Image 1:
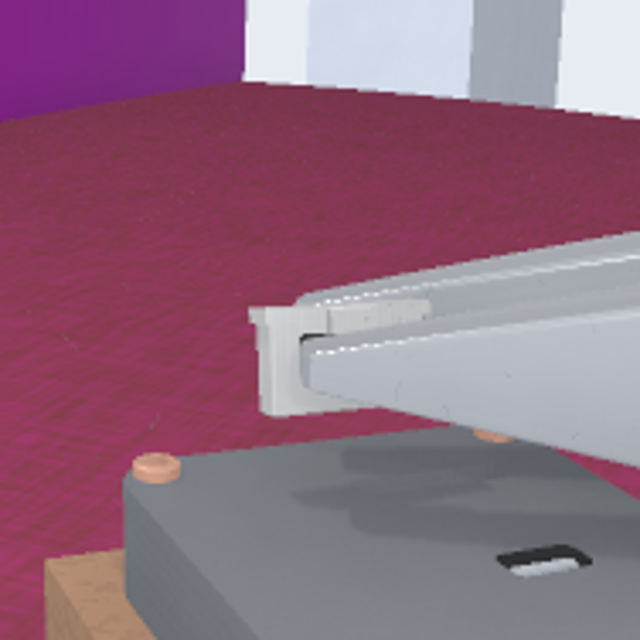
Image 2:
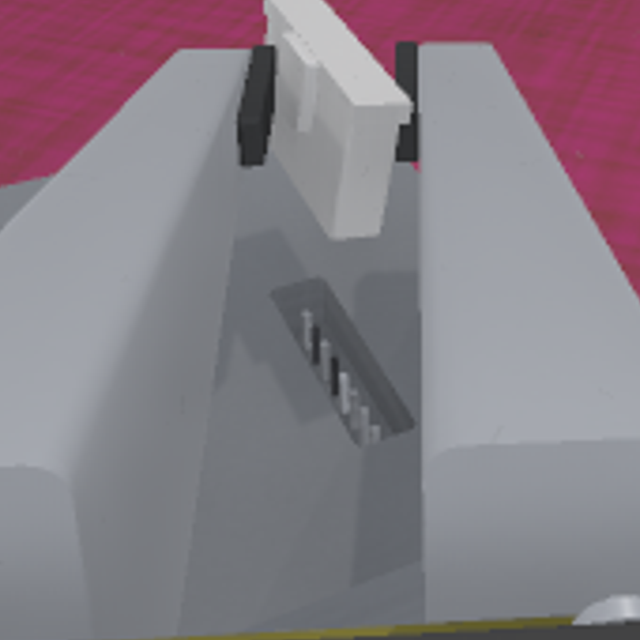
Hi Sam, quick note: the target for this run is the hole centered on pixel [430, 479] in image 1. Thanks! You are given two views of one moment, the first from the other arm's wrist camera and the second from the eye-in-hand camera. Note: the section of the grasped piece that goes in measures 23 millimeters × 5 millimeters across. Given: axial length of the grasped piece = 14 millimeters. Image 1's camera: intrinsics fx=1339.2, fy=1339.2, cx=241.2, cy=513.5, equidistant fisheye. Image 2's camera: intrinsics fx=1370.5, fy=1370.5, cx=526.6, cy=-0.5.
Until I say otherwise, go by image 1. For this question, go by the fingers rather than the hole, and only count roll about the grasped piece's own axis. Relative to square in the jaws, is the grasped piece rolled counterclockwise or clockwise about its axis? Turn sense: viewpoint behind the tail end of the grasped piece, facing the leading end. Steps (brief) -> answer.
Across its leading end, its midline runs from [266, 415] to [417, 401]
Square in the fingers, that would run from [259, 410] to [427, 405]
So it's rolled about 24° counterclockwise
So: Counterclockwise
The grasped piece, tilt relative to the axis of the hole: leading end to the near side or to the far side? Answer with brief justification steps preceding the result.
If it were straight, the grasped piece would be seen about 72° from end-on
It's seen about 82° from end-on
Its tail end leans 82 - 72 = 10° to the far side, so its leading end points to the near side
So: Near side
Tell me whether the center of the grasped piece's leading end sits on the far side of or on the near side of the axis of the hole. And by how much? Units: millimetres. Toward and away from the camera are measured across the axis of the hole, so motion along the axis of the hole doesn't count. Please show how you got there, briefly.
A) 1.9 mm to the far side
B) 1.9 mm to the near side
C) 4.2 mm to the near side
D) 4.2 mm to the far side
Image 1: leading end at [343, 408], hole at [430, 479]
Image 2: leading end at [312, 176], hole at [338, 354]
Let g be the gap along the axis, d the offset away from image 1's camera, and s the offset to the right in image 1
s ≈ -12.8 mm
In image 1 it looks 8.6 mm out along the axis: 0.93 g + 0.36 d + 0.01 s = 8.6
In image 2 it looks -1.8 mm across the axis (right is positive): 0.98 d - 0.18 s = -1.8
Solving: g = 11.0 mm, d = -4.2 mm
So: C
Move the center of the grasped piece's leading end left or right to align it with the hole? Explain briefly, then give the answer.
Leading end at [343, 408], hole at [430, 479]
Gap along the axis ≈ 11.0 mm
Pushed straight in, it lands at [339, 482]
Its miss has a component of 91.1 px left
Scale that way ≈ 7.11 px/mm
Offset = 91.1 / 7.11 = 12.8 mm
So: Right
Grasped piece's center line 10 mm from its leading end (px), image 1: [341, 335]
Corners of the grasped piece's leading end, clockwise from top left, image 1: [259, 413], [408, 399], [426, 403], [274, 418]
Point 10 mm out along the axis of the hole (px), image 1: [436, 412]
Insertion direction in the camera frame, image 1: [-0.03, 0.92, 0.39]
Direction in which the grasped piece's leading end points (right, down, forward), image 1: [0.04, 0.97, 0.22]
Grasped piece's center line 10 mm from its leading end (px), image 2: [327, 84]
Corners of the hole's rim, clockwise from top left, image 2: [267, 290], [322, 275], [418, 427], [357, 448]
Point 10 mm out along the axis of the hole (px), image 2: [334, 266]
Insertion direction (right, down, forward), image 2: [-0.03, 0.90, 0.44]
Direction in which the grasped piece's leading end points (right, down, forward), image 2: [-0.20, 0.92, 0.35]
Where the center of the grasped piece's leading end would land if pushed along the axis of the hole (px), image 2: [316, 268]
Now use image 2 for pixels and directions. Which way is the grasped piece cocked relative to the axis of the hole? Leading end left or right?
Left
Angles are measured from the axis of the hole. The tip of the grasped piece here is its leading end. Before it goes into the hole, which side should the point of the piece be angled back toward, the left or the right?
It should be angled back toward the right.
